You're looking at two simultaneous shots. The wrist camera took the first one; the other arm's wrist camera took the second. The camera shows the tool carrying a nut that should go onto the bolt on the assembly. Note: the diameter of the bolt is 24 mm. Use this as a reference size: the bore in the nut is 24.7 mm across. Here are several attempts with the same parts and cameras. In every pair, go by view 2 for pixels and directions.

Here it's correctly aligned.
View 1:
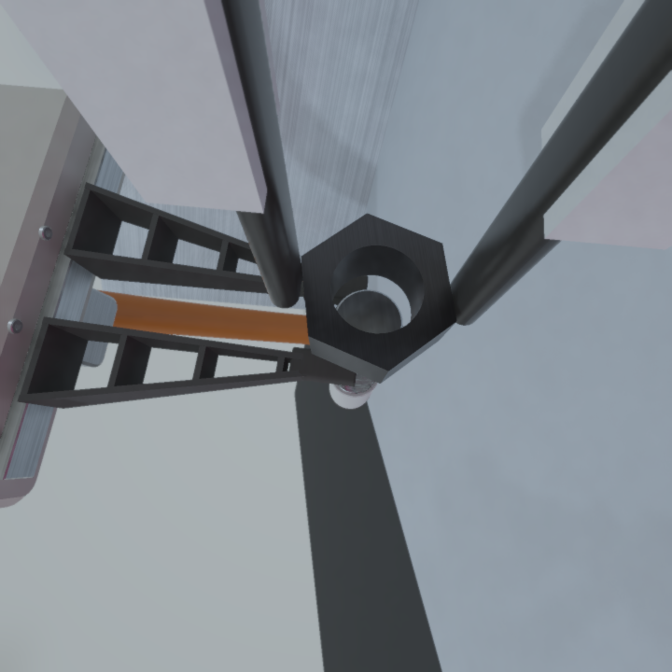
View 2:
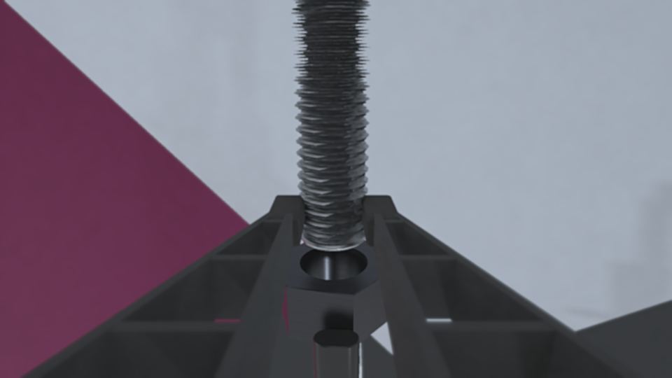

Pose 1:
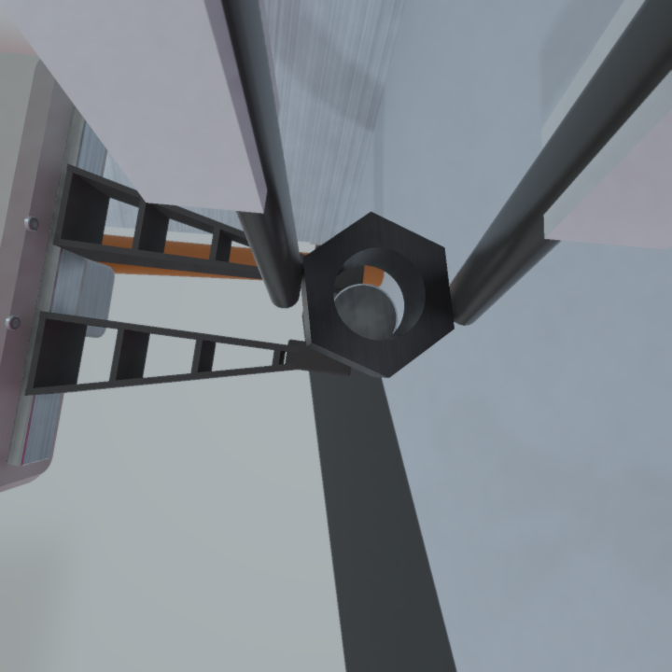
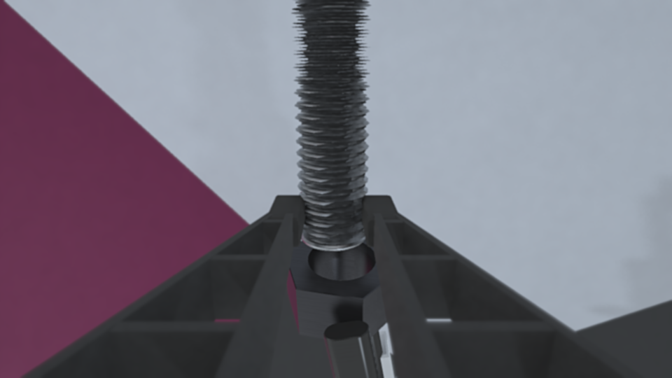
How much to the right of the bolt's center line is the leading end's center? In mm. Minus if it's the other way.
3
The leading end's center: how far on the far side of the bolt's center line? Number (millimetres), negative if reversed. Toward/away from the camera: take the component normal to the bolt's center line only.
0
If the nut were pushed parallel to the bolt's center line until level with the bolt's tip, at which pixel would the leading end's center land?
[341, 236]

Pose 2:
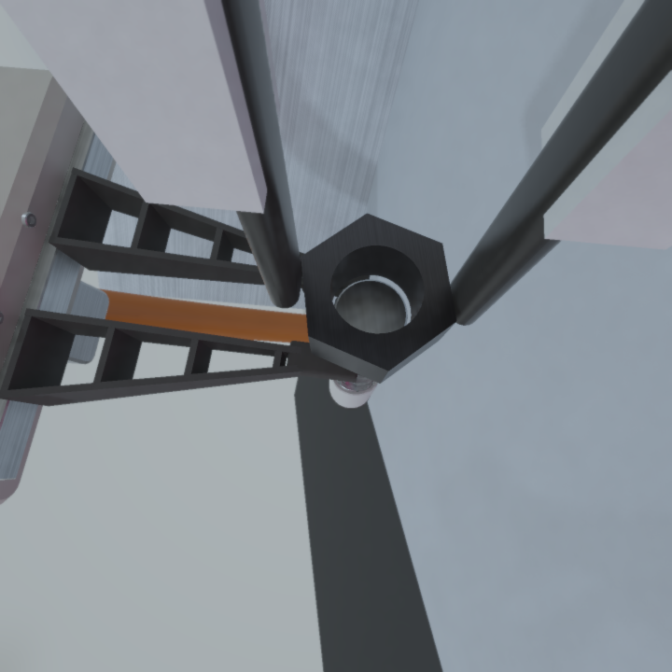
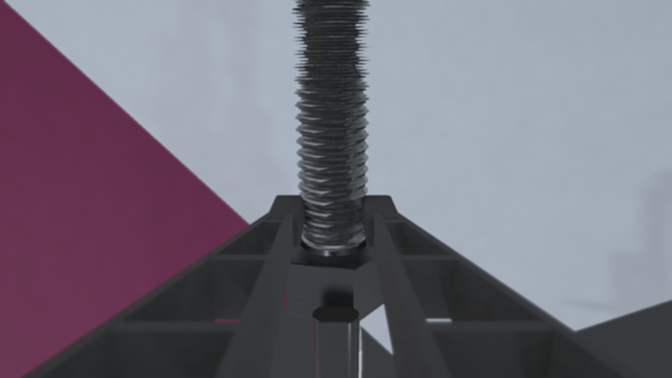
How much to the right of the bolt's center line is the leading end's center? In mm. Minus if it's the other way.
0
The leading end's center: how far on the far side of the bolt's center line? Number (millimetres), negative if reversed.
0
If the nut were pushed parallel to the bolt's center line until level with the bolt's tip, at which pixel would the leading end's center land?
[333, 236]

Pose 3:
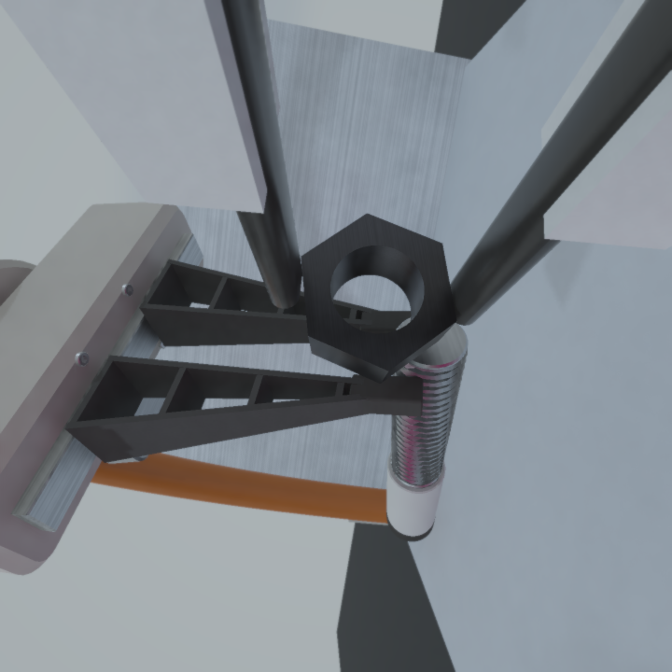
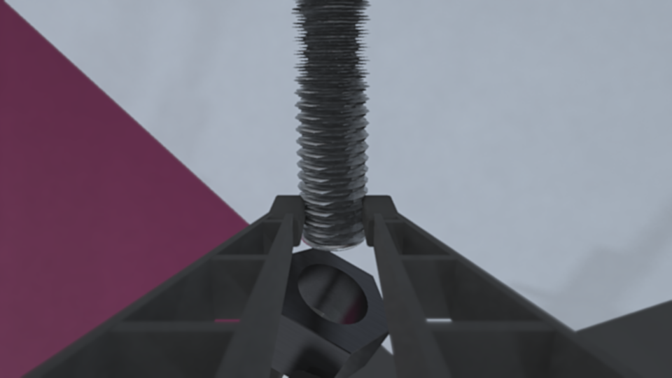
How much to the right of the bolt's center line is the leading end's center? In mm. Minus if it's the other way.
0
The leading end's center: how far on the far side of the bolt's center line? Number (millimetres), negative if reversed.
-19
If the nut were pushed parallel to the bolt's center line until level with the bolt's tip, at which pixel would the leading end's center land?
[333, 263]

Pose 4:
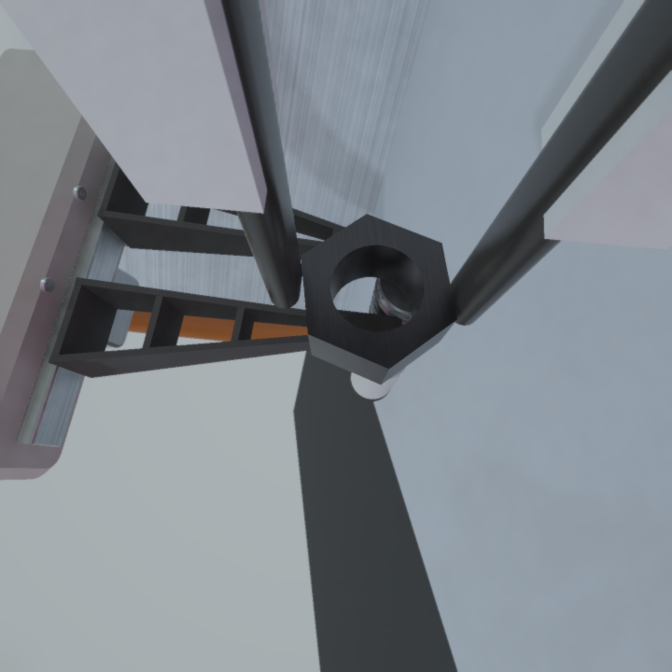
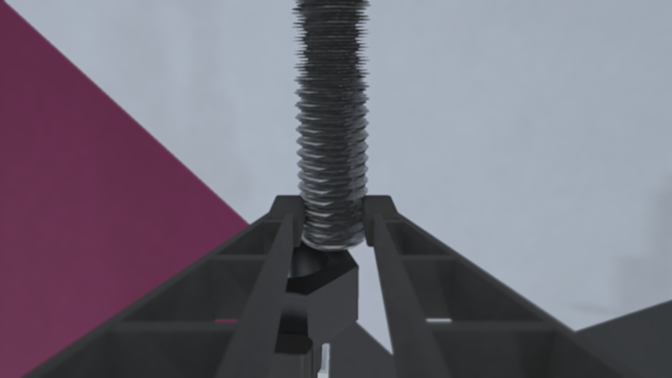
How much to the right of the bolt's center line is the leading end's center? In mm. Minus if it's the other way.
-14
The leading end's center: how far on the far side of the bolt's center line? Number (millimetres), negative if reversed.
-12
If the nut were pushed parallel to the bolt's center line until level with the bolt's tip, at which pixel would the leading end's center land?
[291, 254]

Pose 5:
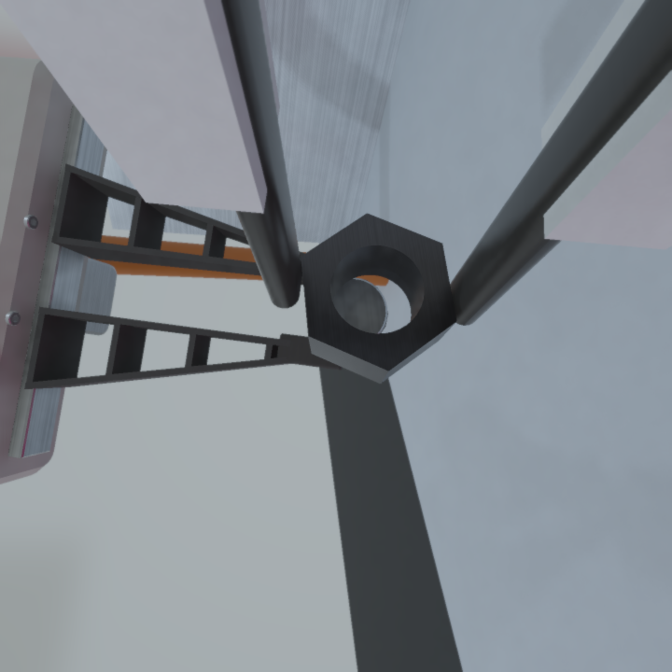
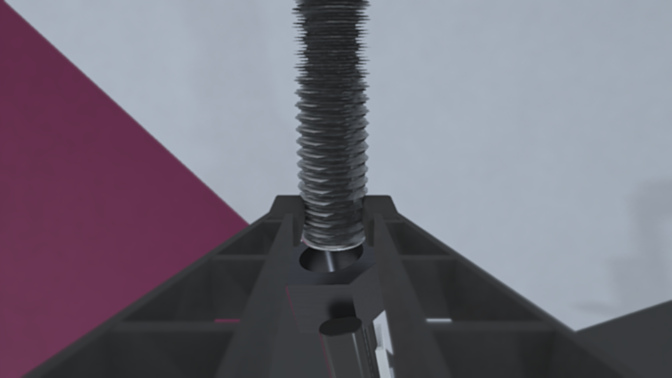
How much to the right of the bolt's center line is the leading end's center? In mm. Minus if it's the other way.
-1
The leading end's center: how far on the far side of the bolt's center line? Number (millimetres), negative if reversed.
6
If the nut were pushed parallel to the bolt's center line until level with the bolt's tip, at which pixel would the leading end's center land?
[330, 229]
